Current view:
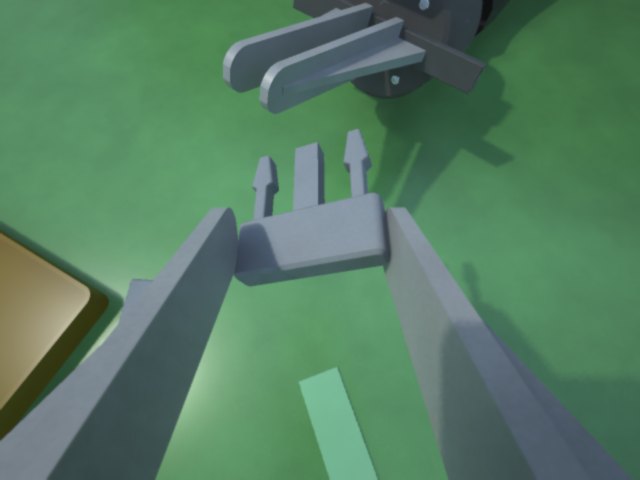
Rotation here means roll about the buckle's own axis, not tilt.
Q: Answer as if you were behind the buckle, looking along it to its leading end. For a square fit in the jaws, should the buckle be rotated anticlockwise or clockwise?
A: Clockwise
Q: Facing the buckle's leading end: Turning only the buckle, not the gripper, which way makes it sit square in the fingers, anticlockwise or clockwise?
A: Anticlockwise
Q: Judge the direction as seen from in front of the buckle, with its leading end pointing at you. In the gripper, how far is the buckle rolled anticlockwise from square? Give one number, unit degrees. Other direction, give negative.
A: -21.7
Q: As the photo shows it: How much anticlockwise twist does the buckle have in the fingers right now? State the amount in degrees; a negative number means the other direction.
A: 21.7
